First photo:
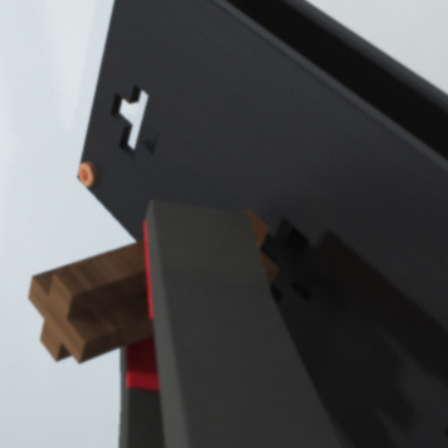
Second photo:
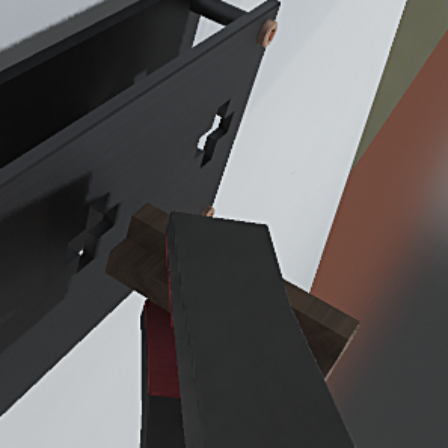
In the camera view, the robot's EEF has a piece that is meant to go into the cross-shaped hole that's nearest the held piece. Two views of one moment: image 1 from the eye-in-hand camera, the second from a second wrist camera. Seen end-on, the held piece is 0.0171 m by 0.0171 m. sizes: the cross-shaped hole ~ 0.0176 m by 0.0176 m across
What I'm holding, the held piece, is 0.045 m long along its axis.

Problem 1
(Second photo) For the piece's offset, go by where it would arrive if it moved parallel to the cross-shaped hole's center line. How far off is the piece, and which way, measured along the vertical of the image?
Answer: 2.6 mm toward the top
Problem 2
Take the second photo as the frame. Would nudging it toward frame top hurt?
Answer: Yes
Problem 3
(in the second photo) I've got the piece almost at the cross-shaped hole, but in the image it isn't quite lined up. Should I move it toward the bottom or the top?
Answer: bottom
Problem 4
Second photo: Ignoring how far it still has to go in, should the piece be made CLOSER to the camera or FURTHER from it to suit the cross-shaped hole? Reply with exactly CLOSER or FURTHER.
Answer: CLOSER
